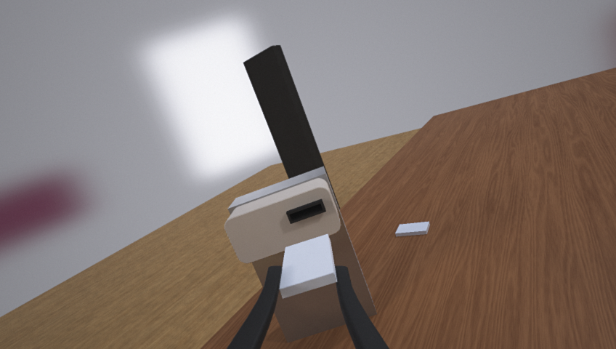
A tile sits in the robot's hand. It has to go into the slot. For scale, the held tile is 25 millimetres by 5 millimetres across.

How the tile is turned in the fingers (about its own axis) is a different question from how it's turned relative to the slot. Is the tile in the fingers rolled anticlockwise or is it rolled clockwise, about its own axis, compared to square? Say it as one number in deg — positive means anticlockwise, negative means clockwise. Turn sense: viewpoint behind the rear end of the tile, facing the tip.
19
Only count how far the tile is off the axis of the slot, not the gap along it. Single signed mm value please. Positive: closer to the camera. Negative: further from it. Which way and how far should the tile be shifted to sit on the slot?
-5.5
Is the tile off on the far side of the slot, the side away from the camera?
No
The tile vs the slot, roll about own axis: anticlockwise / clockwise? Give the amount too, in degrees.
1 deg clockwise
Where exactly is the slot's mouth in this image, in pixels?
(306, 212)
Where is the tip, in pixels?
(308, 244)
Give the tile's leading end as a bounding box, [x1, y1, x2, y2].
[285, 233, 330, 254]
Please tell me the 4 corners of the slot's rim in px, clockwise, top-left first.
(289, 214), (320, 203), (323, 210), (291, 221)
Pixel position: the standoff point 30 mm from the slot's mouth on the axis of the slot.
(305, 227)
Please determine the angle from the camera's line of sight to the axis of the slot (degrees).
19
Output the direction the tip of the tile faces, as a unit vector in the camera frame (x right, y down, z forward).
[0.00, -0.22, 0.98]
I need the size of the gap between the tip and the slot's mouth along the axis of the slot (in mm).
69.3
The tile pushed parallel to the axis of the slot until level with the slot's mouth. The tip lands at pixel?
(308, 205)
